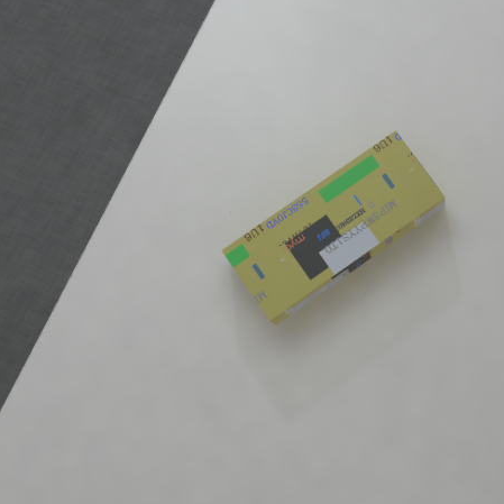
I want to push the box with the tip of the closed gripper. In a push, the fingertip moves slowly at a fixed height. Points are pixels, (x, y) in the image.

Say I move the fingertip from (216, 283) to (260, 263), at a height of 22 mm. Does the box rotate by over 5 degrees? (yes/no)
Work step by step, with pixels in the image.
In the image, it goes mostly right.
The center of mass is at (336, 227).
The push's line passes through the center of mass.
Pushing right, through the center of mass, slides it with almost no turn.
Answer: no
